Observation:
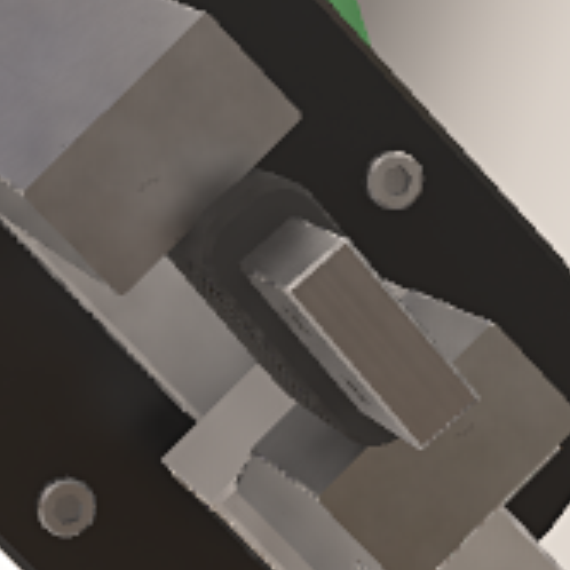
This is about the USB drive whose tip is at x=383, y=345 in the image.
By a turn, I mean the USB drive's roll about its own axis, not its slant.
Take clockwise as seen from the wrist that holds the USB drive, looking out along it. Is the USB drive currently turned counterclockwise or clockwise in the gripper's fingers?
counterclockwise
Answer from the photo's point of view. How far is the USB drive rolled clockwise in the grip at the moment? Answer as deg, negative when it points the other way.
3
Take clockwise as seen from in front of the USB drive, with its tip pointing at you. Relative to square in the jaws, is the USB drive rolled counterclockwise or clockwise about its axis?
clockwise
